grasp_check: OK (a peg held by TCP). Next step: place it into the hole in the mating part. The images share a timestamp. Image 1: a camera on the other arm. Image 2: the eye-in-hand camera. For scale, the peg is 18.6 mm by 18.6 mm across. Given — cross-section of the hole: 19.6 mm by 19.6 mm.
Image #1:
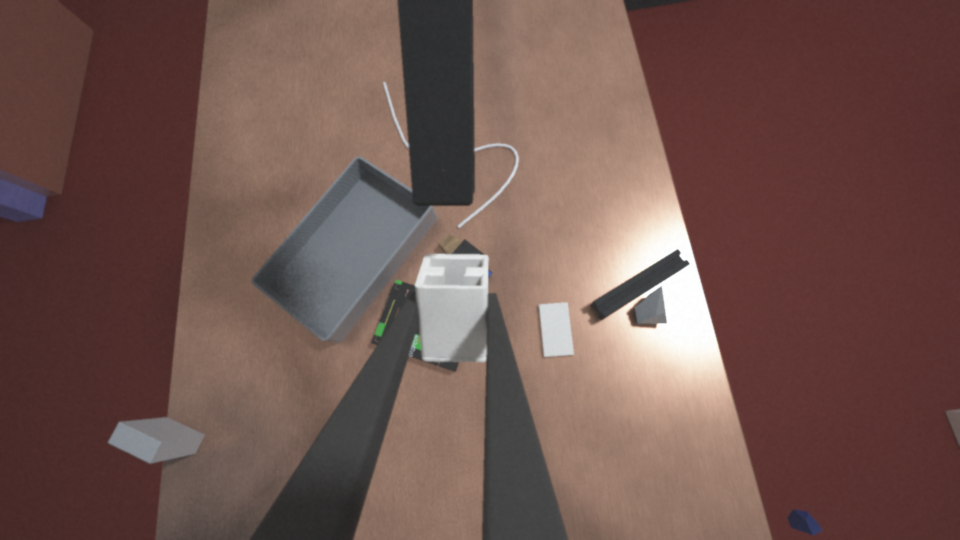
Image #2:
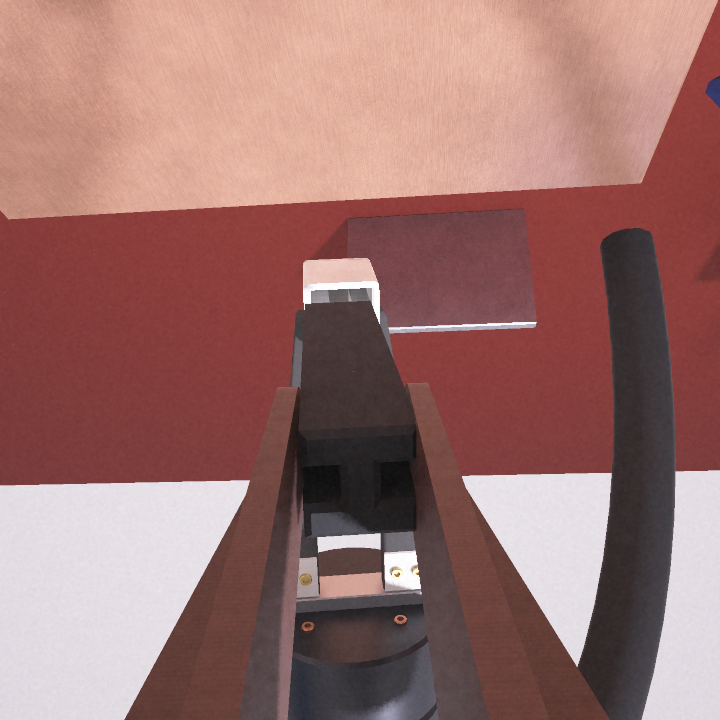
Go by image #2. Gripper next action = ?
Tilt the peg's rear end 5.2° away from the camera, pivoting on its tip. Shift the peg 1.7 mm right and 4.3 mm away from the camera. Then guide it straight in.
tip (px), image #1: (446, 199)
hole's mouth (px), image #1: (454, 270)
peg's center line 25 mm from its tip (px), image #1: (442, 119)
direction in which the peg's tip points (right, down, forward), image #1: [0.00, 0.91, 0.41]
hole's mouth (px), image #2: (342, 319)
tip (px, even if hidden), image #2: (338, 333)
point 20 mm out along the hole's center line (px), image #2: (345, 340)
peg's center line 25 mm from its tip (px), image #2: (342, 357)
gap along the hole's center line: 24.8 mm
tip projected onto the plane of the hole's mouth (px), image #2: (335, 307)
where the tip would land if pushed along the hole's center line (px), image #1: (448, 264)
